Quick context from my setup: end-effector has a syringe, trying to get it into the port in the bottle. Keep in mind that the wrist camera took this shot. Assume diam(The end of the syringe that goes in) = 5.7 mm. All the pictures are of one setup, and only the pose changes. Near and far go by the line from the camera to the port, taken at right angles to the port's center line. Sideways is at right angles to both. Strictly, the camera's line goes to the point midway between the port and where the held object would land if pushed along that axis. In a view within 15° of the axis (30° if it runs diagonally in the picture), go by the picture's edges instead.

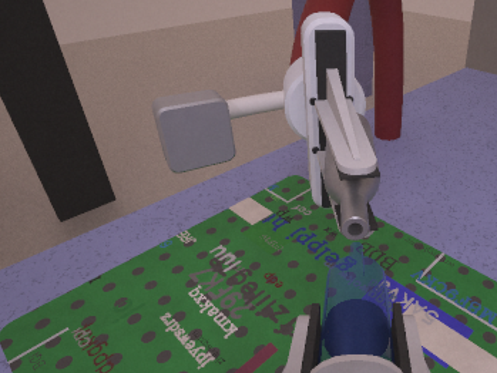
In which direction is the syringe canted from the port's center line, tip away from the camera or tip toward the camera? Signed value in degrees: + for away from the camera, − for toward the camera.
+7
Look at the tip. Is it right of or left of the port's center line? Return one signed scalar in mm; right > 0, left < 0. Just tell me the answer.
0.0
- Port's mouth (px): (355, 229)

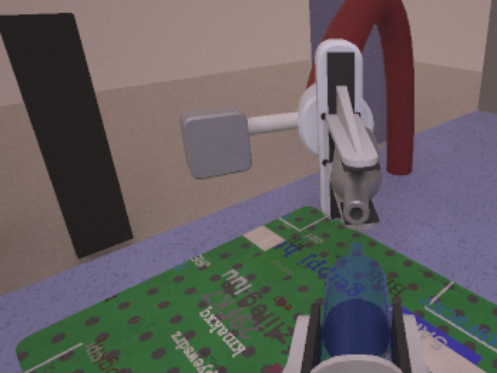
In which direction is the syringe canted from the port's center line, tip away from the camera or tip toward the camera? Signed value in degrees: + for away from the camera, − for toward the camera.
0
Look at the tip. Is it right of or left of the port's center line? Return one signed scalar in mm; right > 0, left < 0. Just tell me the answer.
0.0
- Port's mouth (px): (356, 213)

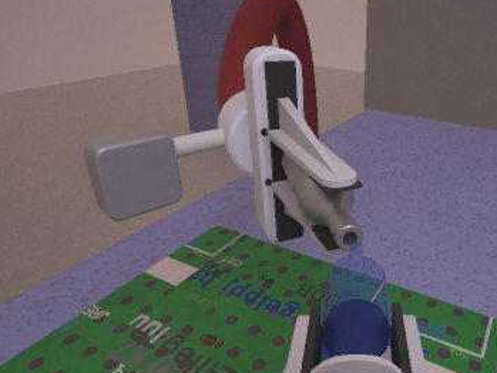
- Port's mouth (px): (350, 238)

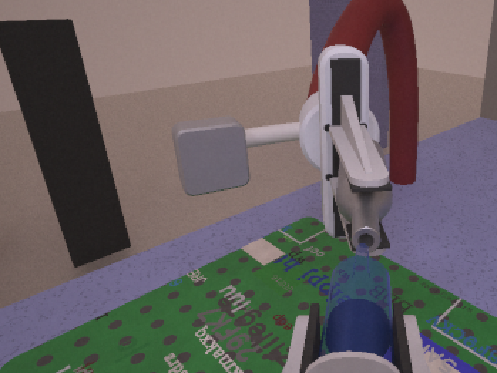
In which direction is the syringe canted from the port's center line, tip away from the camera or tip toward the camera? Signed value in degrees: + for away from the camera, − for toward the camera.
0
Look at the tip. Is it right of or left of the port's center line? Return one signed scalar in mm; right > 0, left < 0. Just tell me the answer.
-1.5
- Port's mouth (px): (366, 240)

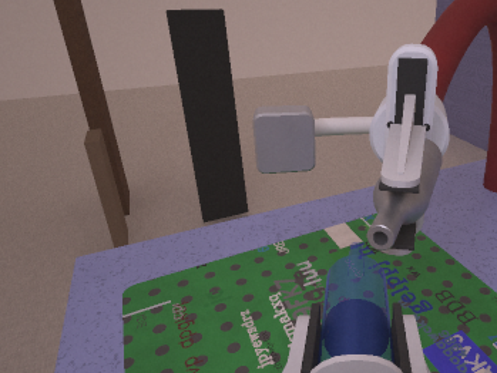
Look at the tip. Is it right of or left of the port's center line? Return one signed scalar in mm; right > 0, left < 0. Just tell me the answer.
-6.6
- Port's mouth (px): (380, 238)

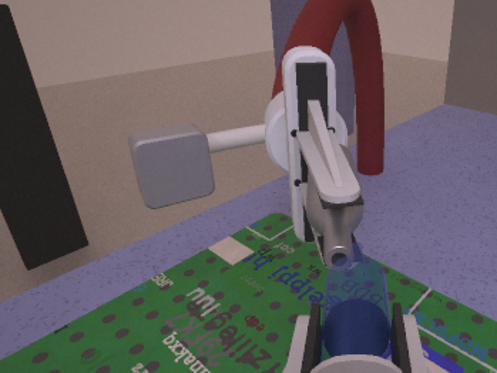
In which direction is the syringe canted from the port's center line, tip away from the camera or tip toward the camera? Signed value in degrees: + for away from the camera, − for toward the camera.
+2
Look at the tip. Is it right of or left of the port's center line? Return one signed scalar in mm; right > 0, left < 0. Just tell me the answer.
+7.1
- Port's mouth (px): (339, 259)

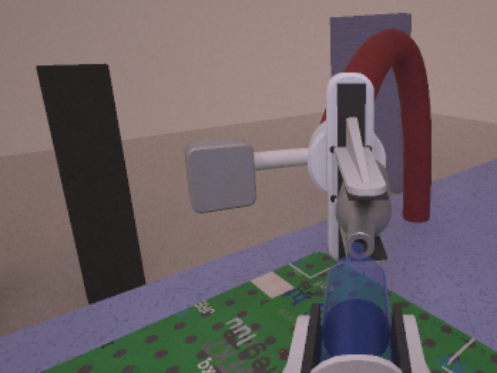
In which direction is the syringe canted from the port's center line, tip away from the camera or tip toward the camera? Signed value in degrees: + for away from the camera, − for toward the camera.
-7
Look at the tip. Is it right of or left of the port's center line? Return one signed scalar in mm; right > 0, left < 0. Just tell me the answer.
-1.4
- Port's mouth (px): (359, 246)

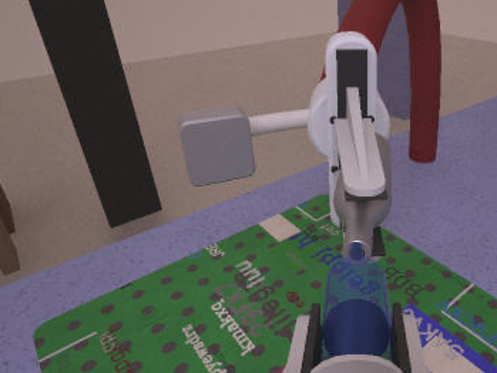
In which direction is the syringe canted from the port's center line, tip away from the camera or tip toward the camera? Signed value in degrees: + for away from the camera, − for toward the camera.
+4
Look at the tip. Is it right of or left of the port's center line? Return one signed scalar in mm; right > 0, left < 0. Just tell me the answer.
-0.4
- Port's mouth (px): (356, 253)
